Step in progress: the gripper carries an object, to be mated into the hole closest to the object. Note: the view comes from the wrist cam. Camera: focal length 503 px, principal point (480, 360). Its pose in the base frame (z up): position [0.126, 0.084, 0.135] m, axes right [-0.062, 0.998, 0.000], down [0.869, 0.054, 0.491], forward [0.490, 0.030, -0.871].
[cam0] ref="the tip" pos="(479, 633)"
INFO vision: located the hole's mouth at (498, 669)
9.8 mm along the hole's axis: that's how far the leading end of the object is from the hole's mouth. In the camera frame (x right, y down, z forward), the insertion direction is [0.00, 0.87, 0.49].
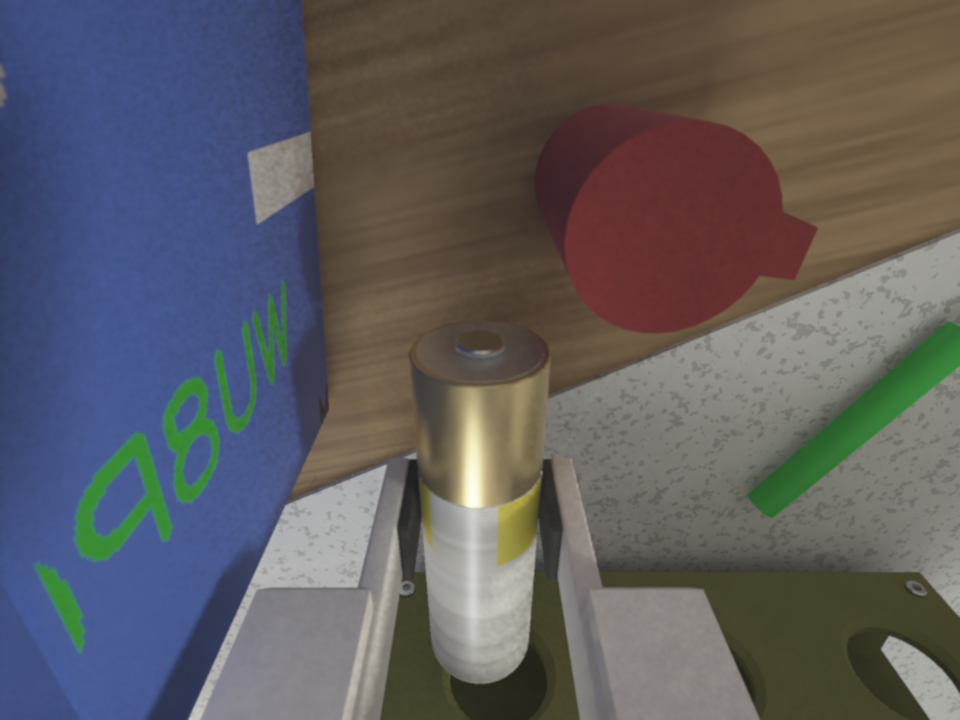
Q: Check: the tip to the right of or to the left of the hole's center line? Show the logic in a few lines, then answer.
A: Tip at (479, 633), hole at (498, 669)
Gap along the axis ≈ 9.8 mm
Pushed straight in, it lands at (480, 659)
Its miss has a component of 18.9 px to the left
Scale that way ≈ 4.46 px/mm
Offset = 18.9 / 4.46 = 4.2 mm
So: Left
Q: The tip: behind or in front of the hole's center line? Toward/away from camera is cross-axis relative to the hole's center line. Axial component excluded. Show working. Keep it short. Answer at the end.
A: Tip at (479, 633), hole at (498, 669)
Gap along the axis ≈ 9.8 mm
Pushed straight in, it lands at (480, 659)
Its miss has a component of 9.2 px away from the viewer
Scale that way ≈ 4.54 px/mm
Offset = 9.2 / 4.54 = 2.0 mm
So: Behind
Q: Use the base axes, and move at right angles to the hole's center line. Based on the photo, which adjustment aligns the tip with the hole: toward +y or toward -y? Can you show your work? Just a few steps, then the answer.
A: Move to the right ≈ 4.2 mm, along [-0.06, 1.00, 0.03]
Move away from the viewer ≈ -2.0 mm, along [0.00, 0.03, -1.00]
y: 4.2 × 1.0 + -2.0 × 0.03 = 4.1 mm
So: +y
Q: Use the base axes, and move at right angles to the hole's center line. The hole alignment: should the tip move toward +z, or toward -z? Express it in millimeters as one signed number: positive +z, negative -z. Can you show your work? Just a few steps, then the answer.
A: Move to the right ≈ 4.2 mm, along [-0.06, 1.00, 0.03]
Move away from the viewer ≈ -2.0 mm, along [0.00, 0.03, -1.00]
z: 4.2 × 0.03 + -2.0 × -1.0 = 2.1 mm
So: 2.1
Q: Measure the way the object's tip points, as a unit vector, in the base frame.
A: [1.00, 0.06, 0.00]
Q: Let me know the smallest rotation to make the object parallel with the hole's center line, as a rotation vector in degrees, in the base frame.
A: [0, 0, 0]
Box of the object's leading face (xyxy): [431, 591, 528, 684]
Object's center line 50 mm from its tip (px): (479, 453)
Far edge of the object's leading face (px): (481, 590)
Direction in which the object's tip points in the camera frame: [0.00, 0.87, 0.49]
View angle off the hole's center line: 29 degrees
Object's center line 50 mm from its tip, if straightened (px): (479, 453)
